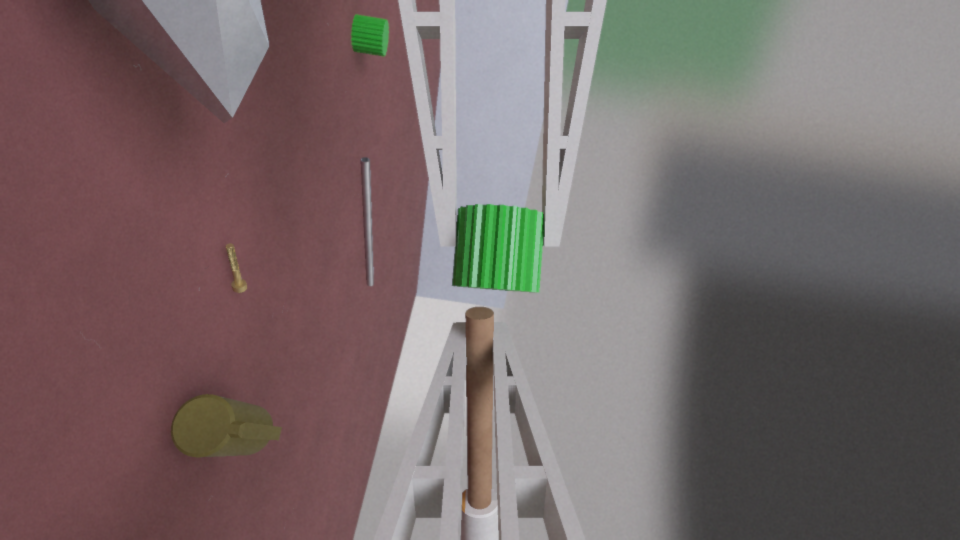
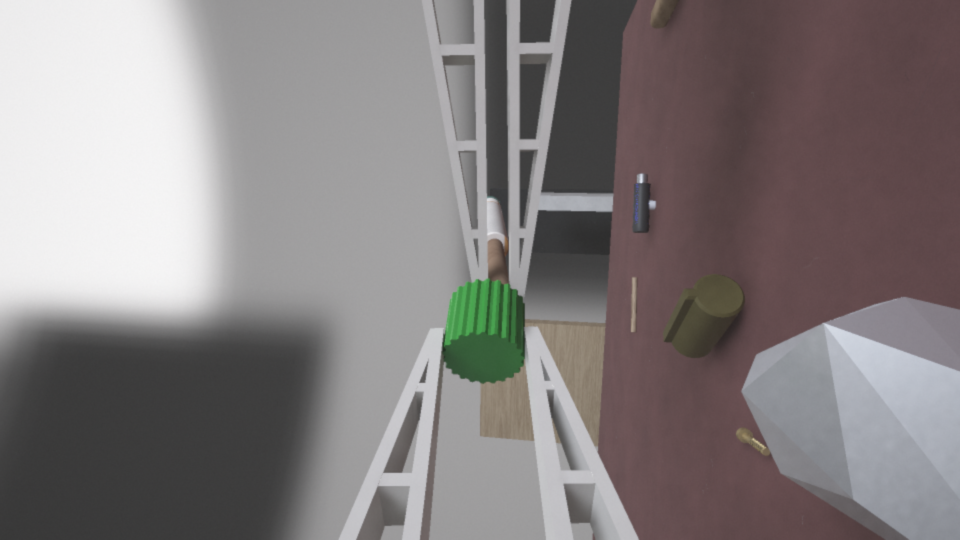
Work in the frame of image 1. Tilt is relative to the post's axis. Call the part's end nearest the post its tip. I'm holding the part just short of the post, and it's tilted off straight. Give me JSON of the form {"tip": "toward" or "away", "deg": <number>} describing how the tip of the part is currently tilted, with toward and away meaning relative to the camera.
{"tip": "toward", "deg": 26}
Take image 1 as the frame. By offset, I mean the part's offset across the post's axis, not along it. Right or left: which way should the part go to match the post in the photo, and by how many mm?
Left, 4.3 mm
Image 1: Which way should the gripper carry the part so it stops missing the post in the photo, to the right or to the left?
It should carry it to the left.
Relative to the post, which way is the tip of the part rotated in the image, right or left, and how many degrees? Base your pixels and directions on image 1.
Left, 4 degrees
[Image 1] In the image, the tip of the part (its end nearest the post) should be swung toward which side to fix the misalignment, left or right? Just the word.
right
